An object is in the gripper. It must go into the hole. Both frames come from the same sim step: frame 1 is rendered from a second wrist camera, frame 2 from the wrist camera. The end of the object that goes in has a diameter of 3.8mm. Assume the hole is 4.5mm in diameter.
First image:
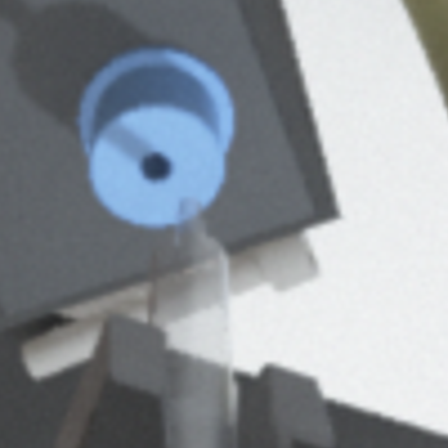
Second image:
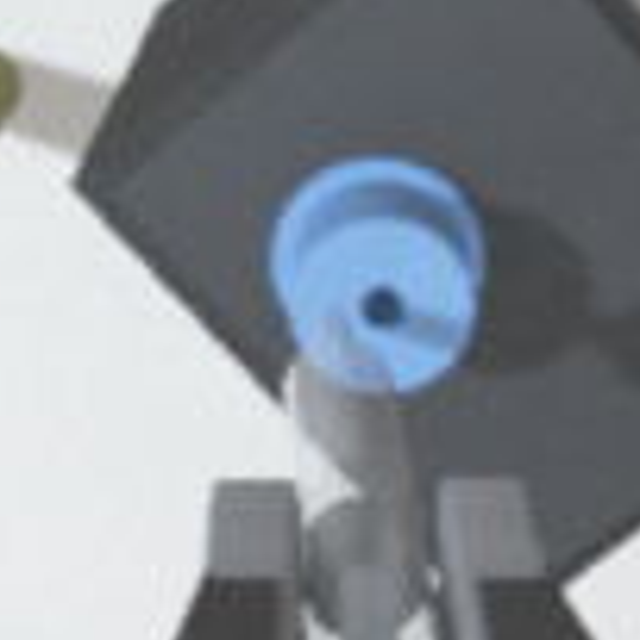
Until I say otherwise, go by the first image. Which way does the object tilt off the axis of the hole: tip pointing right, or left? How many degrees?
right, 1.5°
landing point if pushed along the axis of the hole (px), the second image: (330, 297)
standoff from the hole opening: 5.8 mm
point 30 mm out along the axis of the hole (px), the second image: (394, 429)
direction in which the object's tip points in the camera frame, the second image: [-0.03, -0.30, 0.95]
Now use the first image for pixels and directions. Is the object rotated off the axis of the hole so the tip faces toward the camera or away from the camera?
away
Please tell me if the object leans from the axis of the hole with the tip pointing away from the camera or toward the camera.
away
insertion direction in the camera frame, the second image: [0.01, -0.27, 0.96]
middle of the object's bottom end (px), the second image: (330, 317)
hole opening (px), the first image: (156, 167)
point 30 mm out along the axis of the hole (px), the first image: (156, 284)
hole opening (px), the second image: (382, 308)
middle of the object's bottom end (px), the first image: (190, 206)
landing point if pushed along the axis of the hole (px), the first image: (188, 186)
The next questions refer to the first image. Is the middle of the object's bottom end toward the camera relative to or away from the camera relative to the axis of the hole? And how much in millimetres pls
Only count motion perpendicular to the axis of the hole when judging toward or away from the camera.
away, 2.9 mm
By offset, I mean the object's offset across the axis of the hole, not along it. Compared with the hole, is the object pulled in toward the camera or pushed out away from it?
Pushed out
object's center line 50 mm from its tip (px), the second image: (364, 583)
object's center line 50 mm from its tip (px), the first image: (188, 428)
